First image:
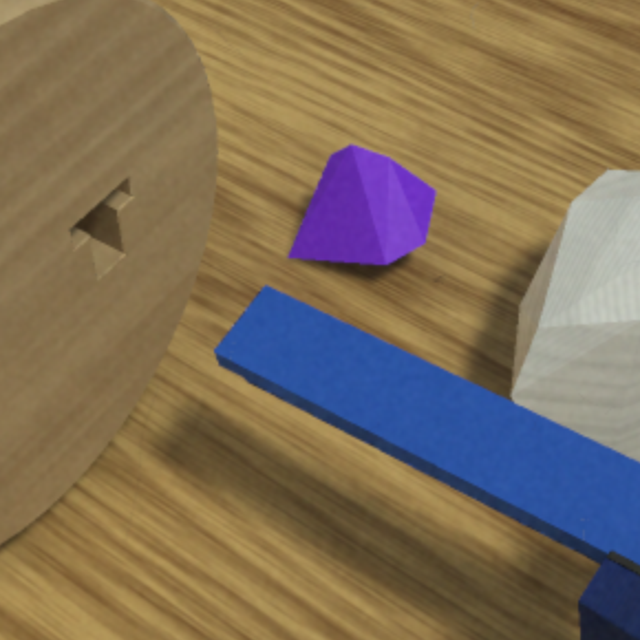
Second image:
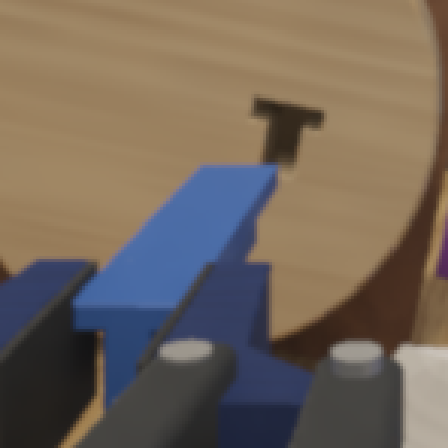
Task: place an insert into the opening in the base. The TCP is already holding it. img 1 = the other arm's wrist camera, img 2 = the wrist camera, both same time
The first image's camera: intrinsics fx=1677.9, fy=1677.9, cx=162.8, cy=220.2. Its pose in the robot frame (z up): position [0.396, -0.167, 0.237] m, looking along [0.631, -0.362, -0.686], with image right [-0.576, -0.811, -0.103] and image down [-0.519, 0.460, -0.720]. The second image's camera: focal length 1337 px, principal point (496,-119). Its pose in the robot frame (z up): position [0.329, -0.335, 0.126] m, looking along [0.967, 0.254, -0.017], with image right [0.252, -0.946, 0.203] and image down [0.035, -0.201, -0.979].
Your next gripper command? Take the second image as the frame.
Turn the insert 11° clockwise, as seen from its tail end. Move the insert 3 mm right and 4 mm up in the image. Then guide it straight in.
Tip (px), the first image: (246,341)
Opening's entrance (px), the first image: (106,235)
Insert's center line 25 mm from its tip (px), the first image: (399,418)
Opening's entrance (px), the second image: (282,139)
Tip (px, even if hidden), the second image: (240,202)
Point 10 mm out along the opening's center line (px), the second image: (274,151)
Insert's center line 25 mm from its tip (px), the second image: (209,245)
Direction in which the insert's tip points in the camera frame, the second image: [-0.02, 0.00, 1.00]
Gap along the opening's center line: 26 mm
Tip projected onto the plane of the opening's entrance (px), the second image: (266,164)
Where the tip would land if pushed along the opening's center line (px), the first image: (102,267)
